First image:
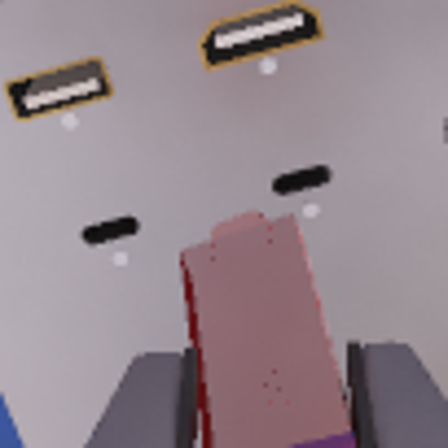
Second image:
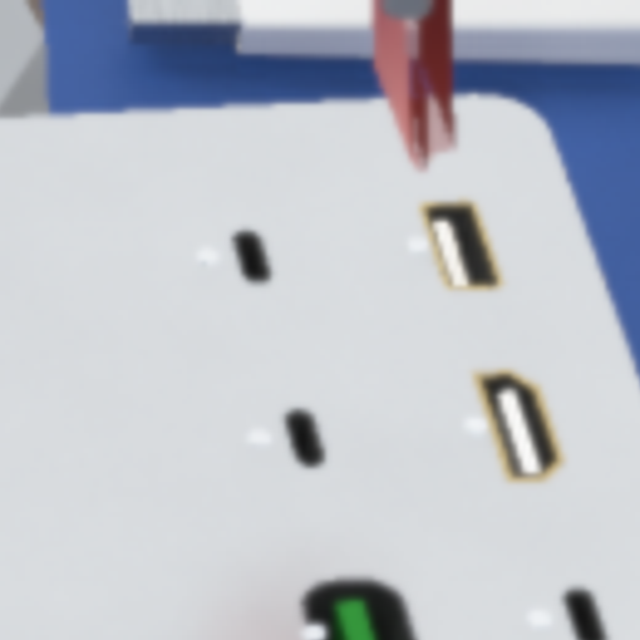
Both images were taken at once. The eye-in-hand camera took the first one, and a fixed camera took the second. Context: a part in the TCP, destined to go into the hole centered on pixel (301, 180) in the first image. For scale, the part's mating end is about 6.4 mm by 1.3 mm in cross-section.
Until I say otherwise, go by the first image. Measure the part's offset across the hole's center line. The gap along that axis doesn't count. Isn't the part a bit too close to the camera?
Yes
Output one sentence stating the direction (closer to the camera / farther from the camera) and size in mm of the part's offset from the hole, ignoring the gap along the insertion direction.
The part is 6.6 mm closer to the camera.
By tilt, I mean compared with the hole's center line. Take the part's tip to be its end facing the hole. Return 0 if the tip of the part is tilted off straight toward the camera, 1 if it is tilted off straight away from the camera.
0
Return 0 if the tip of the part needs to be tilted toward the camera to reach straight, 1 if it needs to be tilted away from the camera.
1
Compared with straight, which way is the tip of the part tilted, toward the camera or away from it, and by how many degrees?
Toward the camera, 8°
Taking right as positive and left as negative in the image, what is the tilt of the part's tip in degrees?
-6°
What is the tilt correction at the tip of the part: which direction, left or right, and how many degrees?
Right, 6°
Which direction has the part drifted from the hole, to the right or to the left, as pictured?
It has drifted to the left.
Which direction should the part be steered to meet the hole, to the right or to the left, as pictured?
It should be steered to the right.
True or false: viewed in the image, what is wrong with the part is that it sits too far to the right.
False
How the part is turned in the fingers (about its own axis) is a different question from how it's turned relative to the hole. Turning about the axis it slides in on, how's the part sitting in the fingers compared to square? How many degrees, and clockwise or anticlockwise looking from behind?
16 degrees anticlockwise
